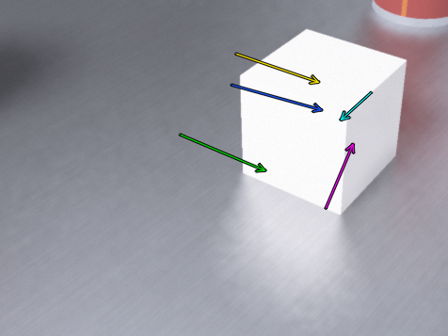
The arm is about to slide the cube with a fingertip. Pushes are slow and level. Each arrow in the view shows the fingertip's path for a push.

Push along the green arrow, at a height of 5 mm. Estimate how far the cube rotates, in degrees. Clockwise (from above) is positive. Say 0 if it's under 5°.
-28
